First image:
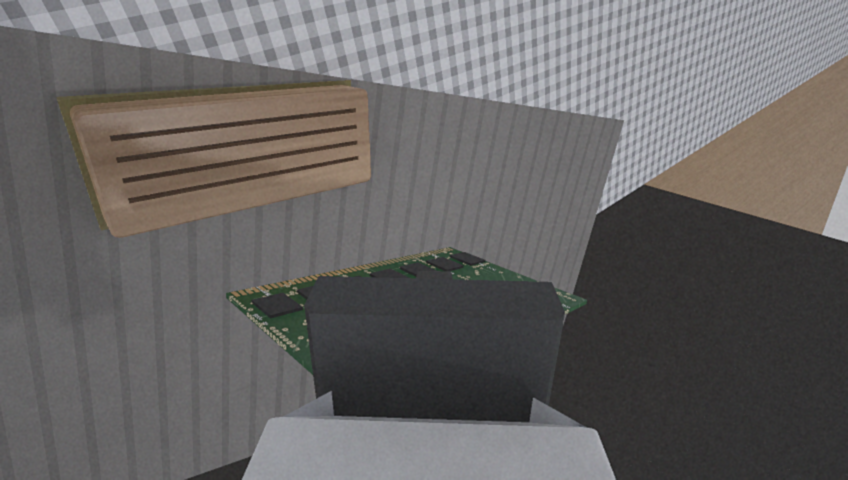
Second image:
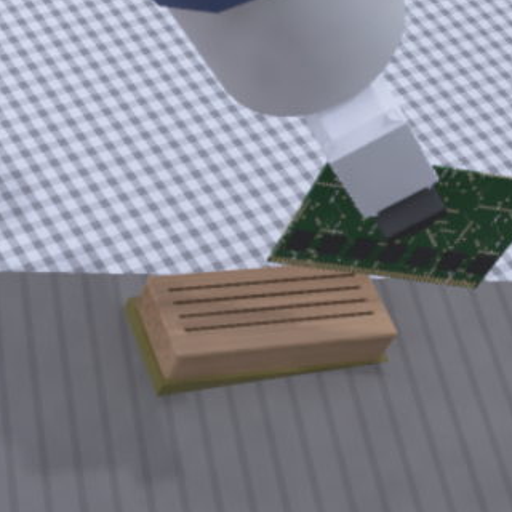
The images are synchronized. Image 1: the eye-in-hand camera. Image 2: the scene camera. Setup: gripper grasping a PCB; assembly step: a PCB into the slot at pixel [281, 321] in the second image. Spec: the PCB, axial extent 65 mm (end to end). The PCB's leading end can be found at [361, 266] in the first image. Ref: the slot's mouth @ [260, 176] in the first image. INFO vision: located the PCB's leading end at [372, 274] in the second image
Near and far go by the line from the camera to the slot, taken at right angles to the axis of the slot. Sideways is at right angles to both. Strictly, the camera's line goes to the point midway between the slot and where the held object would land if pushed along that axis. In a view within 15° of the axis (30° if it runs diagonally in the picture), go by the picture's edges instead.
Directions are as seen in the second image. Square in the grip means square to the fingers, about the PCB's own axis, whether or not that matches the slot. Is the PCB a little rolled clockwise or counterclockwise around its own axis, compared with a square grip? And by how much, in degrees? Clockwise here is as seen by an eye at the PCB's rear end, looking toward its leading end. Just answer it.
clockwise, 10°
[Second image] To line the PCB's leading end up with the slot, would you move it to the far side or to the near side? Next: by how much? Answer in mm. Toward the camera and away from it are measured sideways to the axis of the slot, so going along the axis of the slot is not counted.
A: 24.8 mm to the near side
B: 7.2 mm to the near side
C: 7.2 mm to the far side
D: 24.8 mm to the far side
C
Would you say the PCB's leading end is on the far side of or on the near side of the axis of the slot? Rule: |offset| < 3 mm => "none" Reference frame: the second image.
near side
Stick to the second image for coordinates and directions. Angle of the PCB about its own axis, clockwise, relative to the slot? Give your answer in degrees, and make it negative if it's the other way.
10
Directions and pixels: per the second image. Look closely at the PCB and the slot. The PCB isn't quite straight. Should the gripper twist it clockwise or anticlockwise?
anticlockwise
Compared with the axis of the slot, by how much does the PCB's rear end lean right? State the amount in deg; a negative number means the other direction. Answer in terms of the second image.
1
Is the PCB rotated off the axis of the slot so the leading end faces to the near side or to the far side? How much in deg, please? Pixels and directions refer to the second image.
near side, 5°
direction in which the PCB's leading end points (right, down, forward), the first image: [-0.70, -0.28, 0.66]
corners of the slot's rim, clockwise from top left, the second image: [188, 328], [369, 311], [371, 314], [189, 331]
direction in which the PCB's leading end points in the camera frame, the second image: [-0.25, 0.68, 0.69]
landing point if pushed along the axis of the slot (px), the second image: [318, 357]
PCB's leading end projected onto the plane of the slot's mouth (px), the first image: [289, 216]
